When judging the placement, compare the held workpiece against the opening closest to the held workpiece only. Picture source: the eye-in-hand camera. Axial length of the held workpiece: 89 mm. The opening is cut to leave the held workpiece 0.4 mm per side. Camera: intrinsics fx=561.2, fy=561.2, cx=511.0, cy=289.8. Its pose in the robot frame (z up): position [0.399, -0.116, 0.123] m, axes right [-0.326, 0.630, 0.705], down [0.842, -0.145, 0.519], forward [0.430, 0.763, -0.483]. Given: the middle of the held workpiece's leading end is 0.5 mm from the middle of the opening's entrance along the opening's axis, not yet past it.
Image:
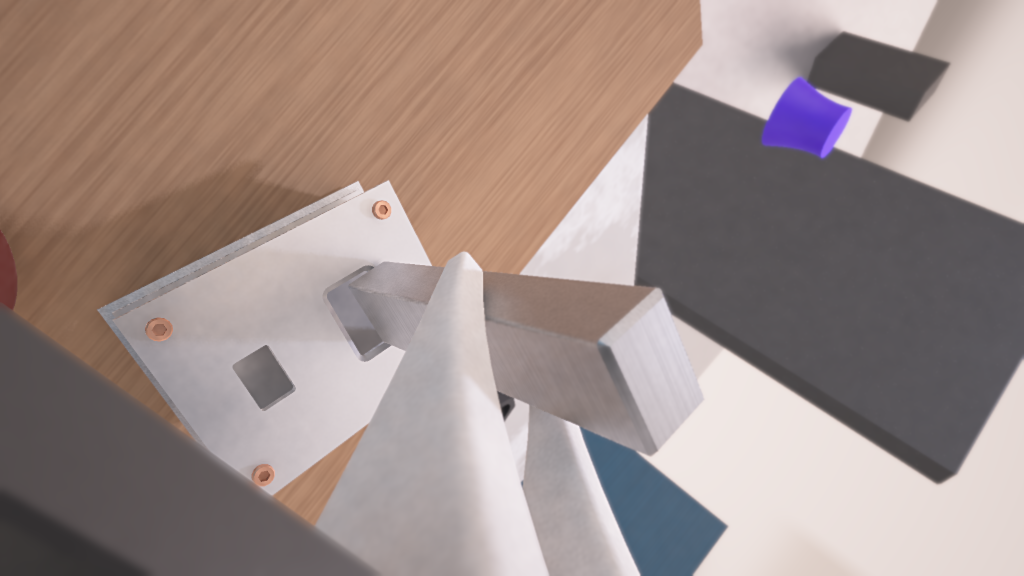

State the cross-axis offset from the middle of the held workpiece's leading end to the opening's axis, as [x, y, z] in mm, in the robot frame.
[2.6, -4.3, 0.2]
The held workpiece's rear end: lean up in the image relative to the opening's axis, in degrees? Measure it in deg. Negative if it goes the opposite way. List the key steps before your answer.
Tip at [383, 301]
50 mm back along its center line: [486, 328]
If it were straight, that would be at [497, 316]
The difference has a component of 13.8 px down in the image
At about 5.73 px/mm, that's 13.8 / 5.73 = 2.4 mm
Its rear end leans asin(2.4 / 50) = 3° that way, so its tip points up in the image
So: -3
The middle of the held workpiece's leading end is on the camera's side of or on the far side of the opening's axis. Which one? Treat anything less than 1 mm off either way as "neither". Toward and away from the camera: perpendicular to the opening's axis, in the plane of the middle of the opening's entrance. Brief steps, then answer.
Tip at [383, 301], opening at [366, 313]
Gap along the axis ≈ 0.5 mm
Pushed straight in, it lands at [382, 301]
Its miss has a component of 13.7 px away from the camera
Scale that way ≈ 3.85 px/mm
Offset = 13.7 / 3.85 = 3.6 mm
So: far side
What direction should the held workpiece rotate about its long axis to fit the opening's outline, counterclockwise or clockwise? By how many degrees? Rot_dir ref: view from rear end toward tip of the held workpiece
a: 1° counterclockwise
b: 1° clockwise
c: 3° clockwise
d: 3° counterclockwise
c
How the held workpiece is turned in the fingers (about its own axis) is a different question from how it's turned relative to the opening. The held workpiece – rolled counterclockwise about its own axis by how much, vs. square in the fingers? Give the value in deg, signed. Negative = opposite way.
-12
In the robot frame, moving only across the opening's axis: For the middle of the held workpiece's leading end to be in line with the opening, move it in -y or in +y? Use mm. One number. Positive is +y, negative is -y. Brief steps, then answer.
Move down in the image ≈ 3.5 mm, along [0.85, -0.29, 0.43]
Move away from the camera ≈ -3.6 mm, along [0.13, 0.92, 0.37]
y: 3.5 × -0.29 + -3.6 × 0.92 = -4.3 mm
So: -4.3
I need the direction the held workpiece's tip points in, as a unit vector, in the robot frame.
[0.47, 0.30, -0.83]
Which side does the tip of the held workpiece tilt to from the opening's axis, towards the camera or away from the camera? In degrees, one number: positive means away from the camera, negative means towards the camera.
2
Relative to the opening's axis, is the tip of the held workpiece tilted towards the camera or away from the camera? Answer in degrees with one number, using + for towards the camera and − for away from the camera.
-2
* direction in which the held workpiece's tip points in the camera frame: [-0.55, -0.08, 0.83]
